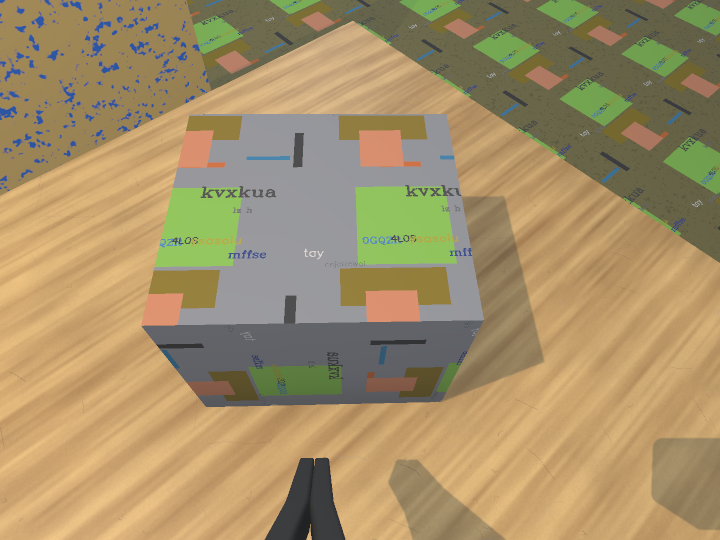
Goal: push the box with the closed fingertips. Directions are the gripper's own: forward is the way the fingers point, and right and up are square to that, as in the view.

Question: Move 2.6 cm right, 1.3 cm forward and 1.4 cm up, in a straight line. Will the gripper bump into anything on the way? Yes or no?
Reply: No
